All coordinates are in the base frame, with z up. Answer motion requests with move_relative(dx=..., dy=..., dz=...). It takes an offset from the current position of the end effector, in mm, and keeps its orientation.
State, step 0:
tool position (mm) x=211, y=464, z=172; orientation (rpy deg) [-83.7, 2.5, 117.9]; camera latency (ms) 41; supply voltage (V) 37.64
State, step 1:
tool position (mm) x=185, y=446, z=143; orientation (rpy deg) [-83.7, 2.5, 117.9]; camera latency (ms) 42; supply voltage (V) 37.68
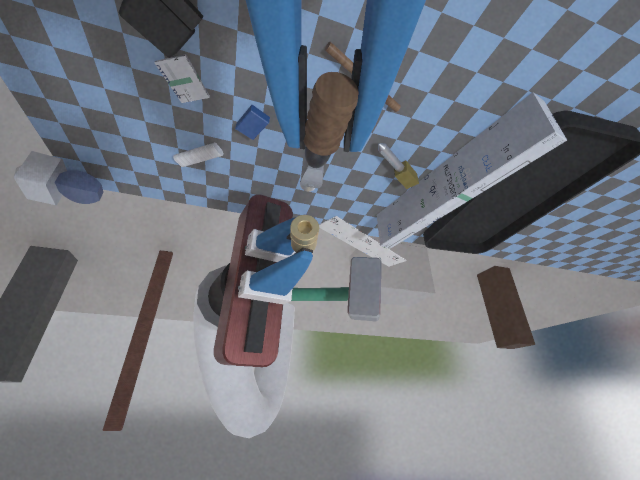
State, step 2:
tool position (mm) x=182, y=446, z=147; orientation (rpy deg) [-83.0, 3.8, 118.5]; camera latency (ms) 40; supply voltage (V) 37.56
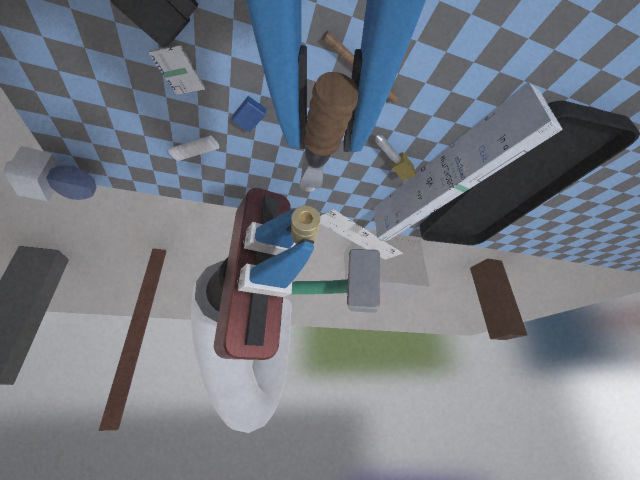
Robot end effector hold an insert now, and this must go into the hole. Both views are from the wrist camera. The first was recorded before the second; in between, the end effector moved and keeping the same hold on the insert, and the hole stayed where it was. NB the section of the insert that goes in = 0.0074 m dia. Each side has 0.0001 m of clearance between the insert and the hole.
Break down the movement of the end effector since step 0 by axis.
x=-29, y=-18, z=-25
